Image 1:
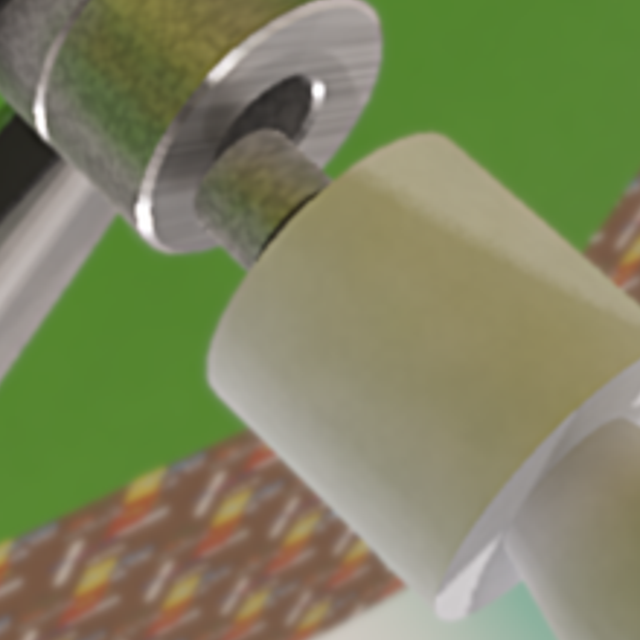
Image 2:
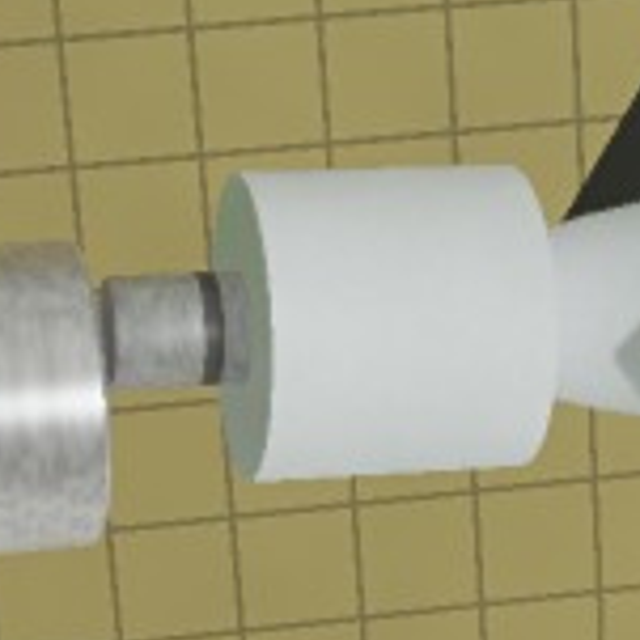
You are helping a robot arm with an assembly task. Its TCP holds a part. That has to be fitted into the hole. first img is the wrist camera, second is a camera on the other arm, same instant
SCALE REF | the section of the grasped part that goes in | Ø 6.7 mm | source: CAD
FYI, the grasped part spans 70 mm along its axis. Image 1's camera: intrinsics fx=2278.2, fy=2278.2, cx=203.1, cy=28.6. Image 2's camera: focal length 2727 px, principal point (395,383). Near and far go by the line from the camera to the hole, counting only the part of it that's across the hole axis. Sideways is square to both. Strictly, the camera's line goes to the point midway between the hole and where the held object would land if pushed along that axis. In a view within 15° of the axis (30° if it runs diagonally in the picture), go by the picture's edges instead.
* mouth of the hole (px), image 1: (268,132)
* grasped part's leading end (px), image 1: (236,174)
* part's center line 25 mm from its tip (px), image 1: (570,488)
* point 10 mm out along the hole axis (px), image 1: (390,245)
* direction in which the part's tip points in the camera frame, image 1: [-0.66, -0.60, 0.46]
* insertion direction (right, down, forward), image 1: [-0.65, -0.59, 0.49]
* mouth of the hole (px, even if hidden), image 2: (84,391)
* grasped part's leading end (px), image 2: (107,333)
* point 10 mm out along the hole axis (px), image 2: (250,377)
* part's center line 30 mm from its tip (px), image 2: (593,311)
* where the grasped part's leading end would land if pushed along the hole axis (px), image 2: (83,335)
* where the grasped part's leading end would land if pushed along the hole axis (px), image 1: (220,159)
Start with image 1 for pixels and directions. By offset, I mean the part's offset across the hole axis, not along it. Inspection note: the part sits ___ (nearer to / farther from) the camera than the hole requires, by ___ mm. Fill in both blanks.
Nearer to, 2 mm
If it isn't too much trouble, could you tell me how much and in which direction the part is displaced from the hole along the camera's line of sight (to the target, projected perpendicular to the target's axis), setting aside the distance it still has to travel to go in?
2 mm toward the camera
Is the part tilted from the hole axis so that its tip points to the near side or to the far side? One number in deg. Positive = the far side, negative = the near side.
-2
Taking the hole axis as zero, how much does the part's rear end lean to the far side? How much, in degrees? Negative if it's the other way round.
2
